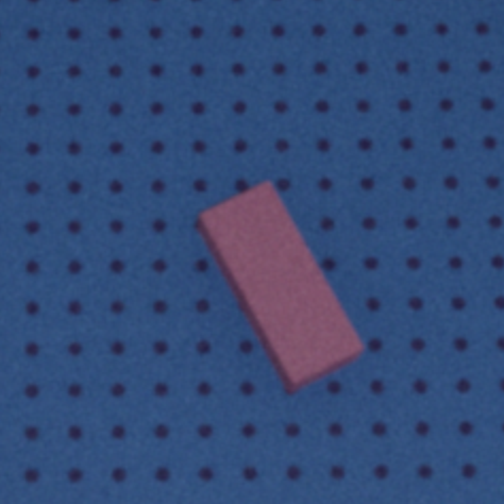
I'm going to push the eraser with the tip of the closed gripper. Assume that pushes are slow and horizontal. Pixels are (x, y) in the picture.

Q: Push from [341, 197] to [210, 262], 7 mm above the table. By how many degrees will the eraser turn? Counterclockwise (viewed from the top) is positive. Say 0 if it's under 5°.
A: 48
